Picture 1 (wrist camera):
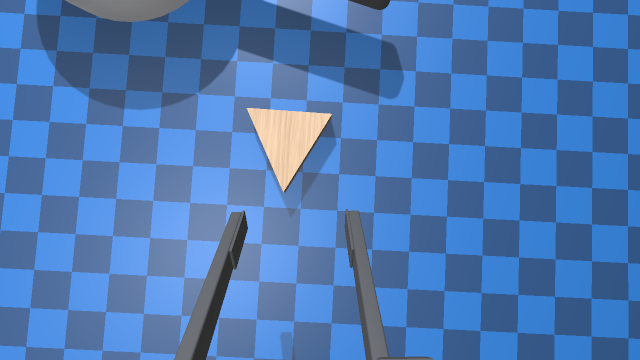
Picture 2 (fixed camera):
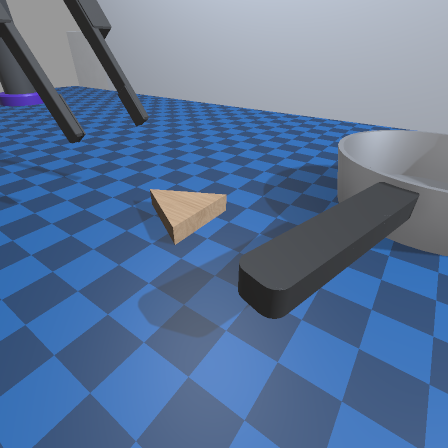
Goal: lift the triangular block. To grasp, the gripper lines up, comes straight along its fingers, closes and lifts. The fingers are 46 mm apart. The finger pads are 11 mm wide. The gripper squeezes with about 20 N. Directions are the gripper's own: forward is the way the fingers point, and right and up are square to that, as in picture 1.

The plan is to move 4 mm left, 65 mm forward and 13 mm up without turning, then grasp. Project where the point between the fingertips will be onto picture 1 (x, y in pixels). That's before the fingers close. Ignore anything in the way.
(294, 137)

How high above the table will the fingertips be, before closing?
11 mm

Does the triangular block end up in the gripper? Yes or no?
No
